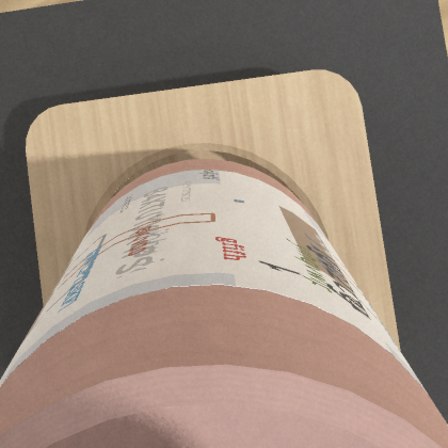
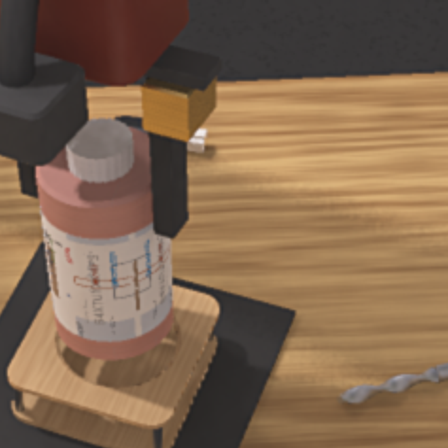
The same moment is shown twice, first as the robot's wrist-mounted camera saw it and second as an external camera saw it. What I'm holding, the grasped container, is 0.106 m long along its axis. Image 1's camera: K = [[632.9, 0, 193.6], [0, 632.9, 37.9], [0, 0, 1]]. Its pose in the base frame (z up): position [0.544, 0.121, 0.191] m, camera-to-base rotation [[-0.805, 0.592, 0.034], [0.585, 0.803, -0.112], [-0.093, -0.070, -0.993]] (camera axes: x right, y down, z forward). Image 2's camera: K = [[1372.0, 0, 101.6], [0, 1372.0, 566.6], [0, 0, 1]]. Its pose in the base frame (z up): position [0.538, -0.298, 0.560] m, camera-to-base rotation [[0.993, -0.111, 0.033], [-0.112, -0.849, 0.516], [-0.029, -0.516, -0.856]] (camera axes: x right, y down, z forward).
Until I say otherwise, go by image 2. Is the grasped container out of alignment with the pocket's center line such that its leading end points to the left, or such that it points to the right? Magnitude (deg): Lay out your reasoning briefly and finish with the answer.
Leading end at (114, 321)
50 mm back along its center line: (107, 240)
If it were straight, that would be at (112, 248)
The difference has a component of 4.3 px to the left
At about 2.17 px/mm, that's 4.3 / 2.17 = 2.0 mm
Its tail end leans asin(2.0 / 50) = 2° that way, so its leading end points to the right
Final answer: 2° right
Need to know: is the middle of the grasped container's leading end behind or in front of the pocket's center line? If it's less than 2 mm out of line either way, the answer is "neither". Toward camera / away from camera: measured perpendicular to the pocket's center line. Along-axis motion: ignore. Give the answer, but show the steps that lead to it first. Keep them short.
Image 2: leading end at (114, 321), pocket at (118, 338)
Image 1: leading end at (204, 285), pocket at (204, 272)
Let g be the gap along the axis, d the offset away from image 2's camera, and s the offset to the right in image 2
s ≈ -1.5 mm
In image 2 it looks 8.3 mm out along the axis: 0.65 g + 0.76 d = 8.3
In image 1 it looks 0.9 mm across the axis (right is positive): 0.71 d - 0.7 s = 0.9
Solving: g = 13.0 mm, d = -0.2 mm
Final answer: neither
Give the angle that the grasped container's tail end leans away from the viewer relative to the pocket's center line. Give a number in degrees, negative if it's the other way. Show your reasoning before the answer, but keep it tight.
If it were straight, the grasped container would be seen about 41° from end-on
It's seen about 47° from end-on
Its tail end leans 47 - 41 = 6° away from the viewer, so its leading end points toward the viewer
Final answer: 6
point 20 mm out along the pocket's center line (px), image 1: (196, 299)
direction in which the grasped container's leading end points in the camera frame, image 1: [0.01, 0.01, 1.00]
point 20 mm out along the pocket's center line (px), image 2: (117, 311)
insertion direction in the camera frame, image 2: [0.03, 0.52, 0.86]
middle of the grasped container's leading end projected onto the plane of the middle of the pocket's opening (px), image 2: (115, 338)
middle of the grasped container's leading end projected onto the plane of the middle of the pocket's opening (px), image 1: (208, 268)
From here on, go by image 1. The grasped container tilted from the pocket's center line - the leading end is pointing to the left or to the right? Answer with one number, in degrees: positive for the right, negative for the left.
-6
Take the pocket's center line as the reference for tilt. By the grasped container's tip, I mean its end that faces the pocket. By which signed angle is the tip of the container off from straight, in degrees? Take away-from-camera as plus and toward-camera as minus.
-2°
